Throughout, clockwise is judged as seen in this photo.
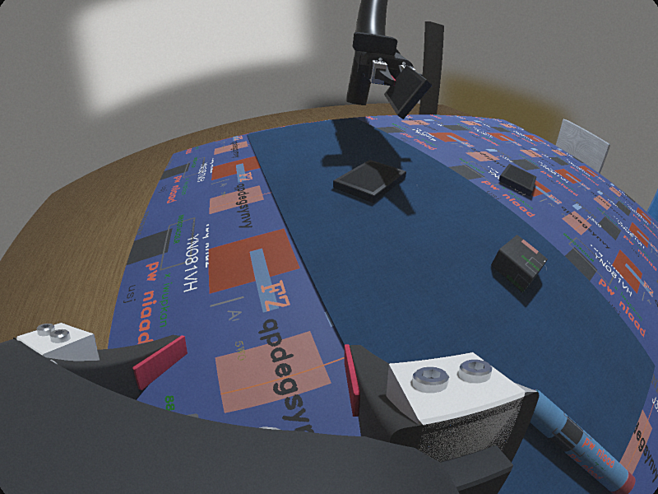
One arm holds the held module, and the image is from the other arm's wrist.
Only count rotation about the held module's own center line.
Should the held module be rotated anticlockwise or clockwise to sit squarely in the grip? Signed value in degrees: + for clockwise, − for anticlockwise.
-25.8
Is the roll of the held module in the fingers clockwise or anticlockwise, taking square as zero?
Clockwise
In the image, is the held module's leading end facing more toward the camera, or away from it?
Toward
